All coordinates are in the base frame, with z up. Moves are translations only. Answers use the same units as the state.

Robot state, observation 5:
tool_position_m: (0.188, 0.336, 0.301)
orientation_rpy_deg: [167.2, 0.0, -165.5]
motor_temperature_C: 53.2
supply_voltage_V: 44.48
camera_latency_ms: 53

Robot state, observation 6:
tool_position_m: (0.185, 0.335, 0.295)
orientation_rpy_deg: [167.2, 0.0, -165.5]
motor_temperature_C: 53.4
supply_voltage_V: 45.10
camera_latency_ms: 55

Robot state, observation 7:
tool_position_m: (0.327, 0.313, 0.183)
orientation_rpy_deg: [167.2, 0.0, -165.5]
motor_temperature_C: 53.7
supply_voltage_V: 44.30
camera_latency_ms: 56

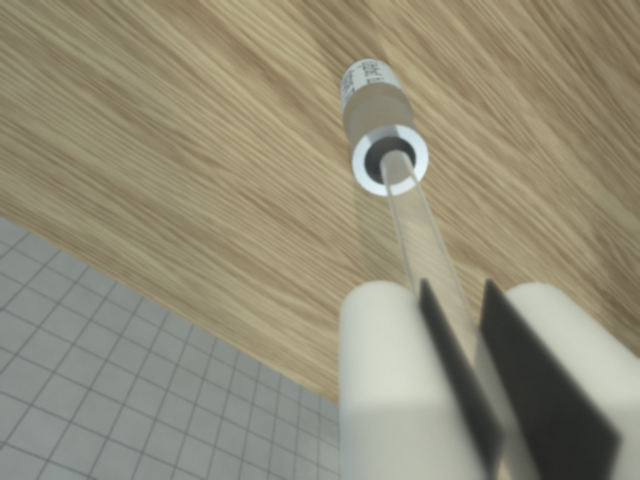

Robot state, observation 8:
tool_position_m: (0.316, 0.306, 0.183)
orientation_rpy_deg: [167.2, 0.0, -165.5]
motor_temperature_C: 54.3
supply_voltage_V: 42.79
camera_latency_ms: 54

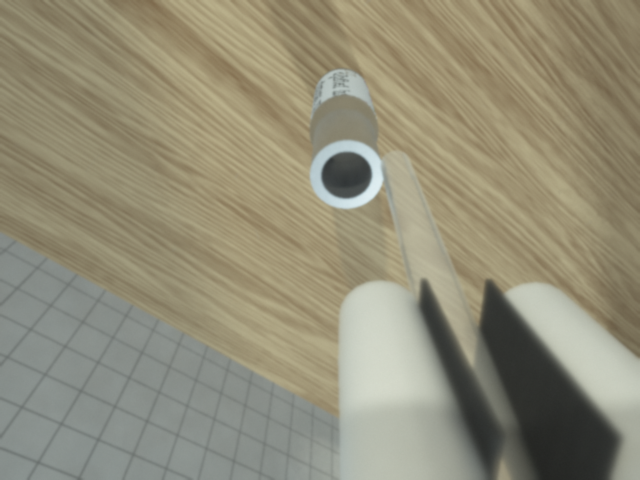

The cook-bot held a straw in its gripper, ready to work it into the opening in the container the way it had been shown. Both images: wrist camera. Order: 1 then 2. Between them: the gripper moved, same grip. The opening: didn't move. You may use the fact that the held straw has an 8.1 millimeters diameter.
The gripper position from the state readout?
(0.316, 0.306, 0.183)

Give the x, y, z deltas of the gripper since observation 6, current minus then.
(0.131, -0.029, -0.112)
